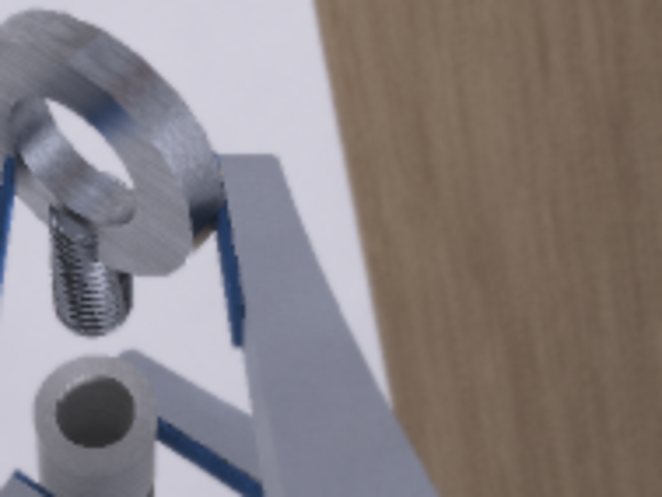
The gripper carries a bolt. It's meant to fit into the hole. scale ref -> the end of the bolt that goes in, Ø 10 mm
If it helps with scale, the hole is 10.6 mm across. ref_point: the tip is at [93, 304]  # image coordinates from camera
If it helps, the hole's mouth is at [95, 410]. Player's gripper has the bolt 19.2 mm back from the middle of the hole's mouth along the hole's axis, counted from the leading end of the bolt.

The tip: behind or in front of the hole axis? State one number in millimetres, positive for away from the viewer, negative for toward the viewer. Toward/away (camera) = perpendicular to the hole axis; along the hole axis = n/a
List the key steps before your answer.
Tip at [93, 304], hole at [95, 410]
Gap along the axis ≈ 19.2 mm
Pushed straight in, it lands at [94, 382]
Its miss has a component of 28.1 px away from the viewer
Scale that way ≈ 6.94 px/mm
Offset = 28.1 / 6.94 = 4.0 mm
So: 4.0

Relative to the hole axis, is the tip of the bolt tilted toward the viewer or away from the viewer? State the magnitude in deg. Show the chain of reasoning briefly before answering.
If it were straight, the bolt would be seen about 32° from end-on
It's seen about 32° from end-on
Its back end leans 32 - 32 = 0°
So: 0°
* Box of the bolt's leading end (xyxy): [54, 271, 131, 338]
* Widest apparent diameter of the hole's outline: 81 px
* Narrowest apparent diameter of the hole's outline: 74 px
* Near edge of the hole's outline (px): [96, 448]
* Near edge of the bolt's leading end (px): [93, 338]
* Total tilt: 0°
